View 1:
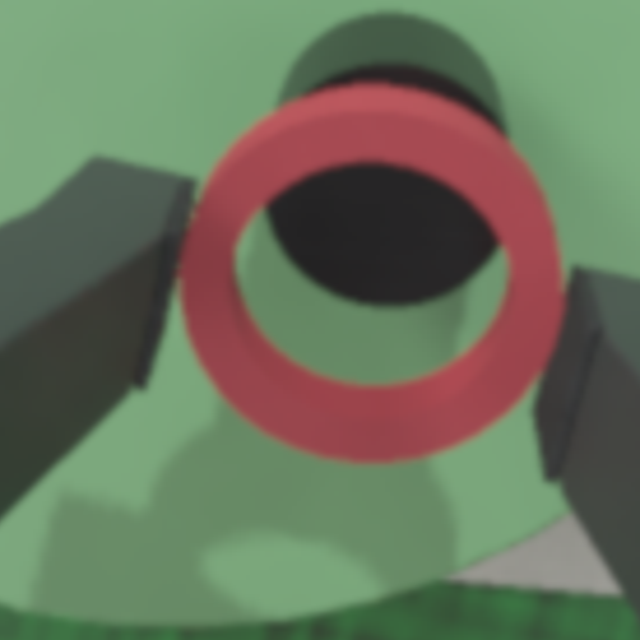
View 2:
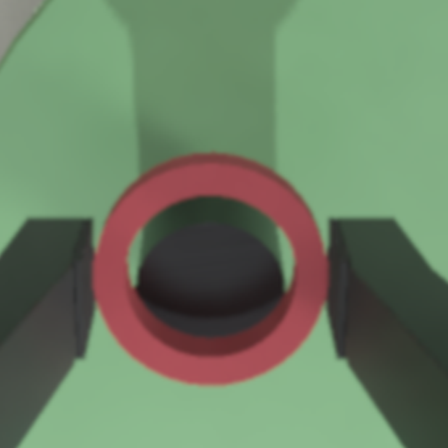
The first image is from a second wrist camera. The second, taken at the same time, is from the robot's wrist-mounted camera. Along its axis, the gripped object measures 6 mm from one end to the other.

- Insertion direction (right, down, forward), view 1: [0.04, -0.31, 0.95]
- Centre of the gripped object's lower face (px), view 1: (372, 262)
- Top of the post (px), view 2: (210, 293)
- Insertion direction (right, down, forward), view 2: [0.00, -0.30, 0.96]
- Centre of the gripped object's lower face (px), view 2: (210, 261)
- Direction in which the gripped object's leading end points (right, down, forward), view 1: [0.06, -0.38, 0.92]
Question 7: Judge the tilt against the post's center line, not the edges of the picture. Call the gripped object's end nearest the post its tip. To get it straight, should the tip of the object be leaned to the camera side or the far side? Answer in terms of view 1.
Lean it 4° to the far side.
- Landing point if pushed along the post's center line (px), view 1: (372, 254)
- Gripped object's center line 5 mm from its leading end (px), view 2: (210, 273)
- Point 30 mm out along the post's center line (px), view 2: (210, 409)
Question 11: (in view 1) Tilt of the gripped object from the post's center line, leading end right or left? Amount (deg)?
Right, 1 degree
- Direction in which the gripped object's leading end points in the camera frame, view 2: [0.00, -0.22, 0.98]
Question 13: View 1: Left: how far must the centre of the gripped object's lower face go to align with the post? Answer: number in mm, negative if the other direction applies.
-1.3
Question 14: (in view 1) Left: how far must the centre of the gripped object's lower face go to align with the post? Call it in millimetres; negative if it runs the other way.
-1.3
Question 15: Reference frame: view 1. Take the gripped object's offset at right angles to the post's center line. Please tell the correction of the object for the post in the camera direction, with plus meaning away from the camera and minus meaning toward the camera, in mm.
-5.7 mm
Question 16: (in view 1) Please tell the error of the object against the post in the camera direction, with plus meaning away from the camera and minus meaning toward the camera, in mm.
+5.7 mm
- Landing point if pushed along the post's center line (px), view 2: (210, 254)
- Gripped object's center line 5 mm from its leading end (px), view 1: (370, 286)
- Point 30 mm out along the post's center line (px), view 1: (389, 311)
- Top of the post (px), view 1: (389, 187)
